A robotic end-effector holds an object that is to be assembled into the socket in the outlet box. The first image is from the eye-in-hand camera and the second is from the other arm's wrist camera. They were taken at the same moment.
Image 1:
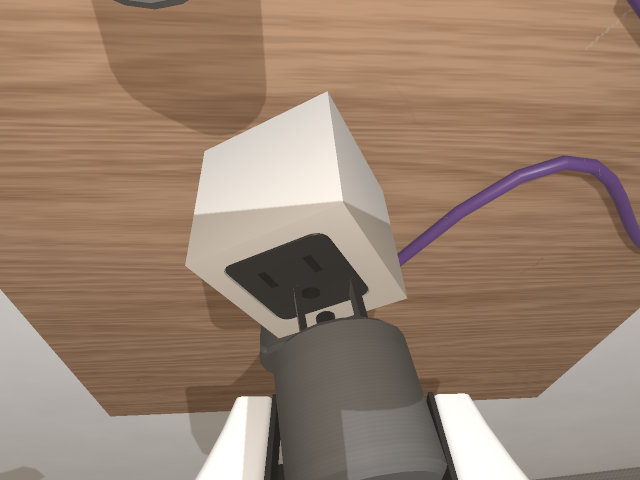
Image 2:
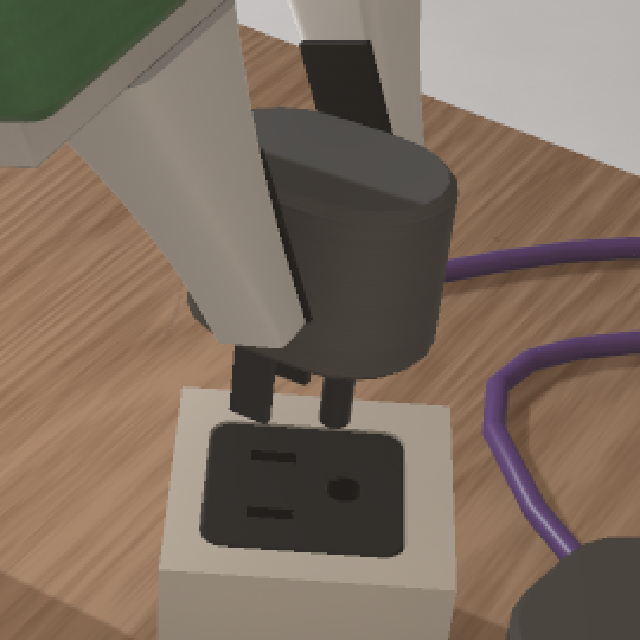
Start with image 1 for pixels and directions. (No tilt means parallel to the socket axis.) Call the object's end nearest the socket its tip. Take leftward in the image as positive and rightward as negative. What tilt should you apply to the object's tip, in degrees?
-6°
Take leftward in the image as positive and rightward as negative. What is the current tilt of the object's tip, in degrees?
6°
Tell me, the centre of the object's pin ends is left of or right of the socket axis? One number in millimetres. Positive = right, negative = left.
5.8
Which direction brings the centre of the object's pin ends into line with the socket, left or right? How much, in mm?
5.8 mm left
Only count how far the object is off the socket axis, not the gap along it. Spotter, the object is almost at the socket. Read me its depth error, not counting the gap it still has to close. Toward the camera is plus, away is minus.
+4.7 mm
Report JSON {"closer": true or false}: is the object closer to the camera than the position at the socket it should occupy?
{"closer": true}
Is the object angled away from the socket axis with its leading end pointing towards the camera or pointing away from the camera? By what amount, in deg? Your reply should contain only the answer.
1° away
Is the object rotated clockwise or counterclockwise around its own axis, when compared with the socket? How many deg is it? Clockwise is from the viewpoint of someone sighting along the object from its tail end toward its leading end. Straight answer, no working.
27° clockwise
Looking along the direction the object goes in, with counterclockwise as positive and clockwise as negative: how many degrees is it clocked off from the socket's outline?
-27°
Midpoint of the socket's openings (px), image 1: (300, 282)
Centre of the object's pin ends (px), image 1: (325, 301)
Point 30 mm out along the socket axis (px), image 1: (305, 399)
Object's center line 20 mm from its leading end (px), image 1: (342, 382)
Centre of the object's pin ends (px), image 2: (299, 409)
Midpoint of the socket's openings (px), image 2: (305, 486)
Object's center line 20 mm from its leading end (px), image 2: (312, 294)
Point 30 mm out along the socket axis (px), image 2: (319, 329)
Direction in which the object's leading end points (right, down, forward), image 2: [-0.09, 0.78, 0.62]
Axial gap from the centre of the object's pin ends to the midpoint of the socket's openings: 9.2 mm
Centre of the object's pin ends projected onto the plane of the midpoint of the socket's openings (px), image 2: (295, 454)
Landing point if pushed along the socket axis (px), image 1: (322, 270)
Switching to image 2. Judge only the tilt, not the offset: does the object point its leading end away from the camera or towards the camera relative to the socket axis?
Towards
